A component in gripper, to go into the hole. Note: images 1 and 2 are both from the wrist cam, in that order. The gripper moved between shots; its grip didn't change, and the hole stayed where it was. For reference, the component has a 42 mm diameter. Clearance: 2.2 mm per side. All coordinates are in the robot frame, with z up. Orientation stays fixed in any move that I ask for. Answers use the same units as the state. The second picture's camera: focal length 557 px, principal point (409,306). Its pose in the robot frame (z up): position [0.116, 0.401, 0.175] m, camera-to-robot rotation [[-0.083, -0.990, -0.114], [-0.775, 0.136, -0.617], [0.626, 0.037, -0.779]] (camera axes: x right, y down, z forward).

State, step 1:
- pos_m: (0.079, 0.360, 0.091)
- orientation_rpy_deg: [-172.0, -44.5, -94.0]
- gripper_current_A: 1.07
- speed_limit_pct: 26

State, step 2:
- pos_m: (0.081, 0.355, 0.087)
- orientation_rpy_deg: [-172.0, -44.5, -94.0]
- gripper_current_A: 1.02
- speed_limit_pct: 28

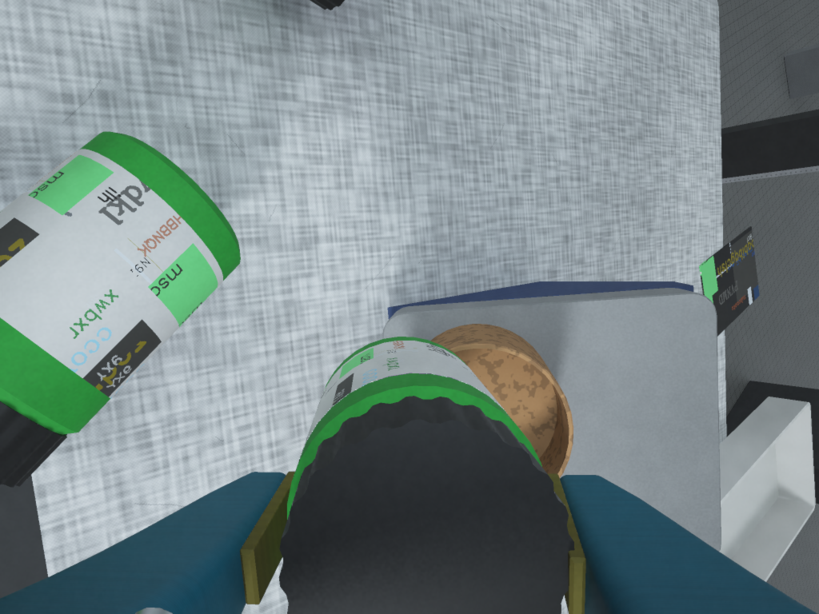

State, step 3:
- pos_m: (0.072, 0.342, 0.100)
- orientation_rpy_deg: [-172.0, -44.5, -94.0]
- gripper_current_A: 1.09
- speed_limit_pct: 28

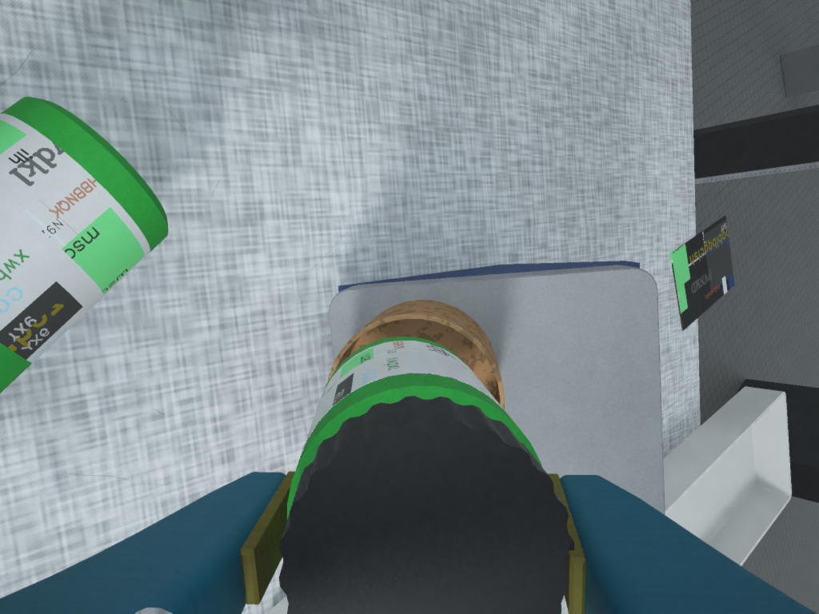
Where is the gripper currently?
(0.072, 0.342, 0.100)
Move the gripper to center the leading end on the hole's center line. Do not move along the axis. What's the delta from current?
(0.000, -0.001, 0.001)
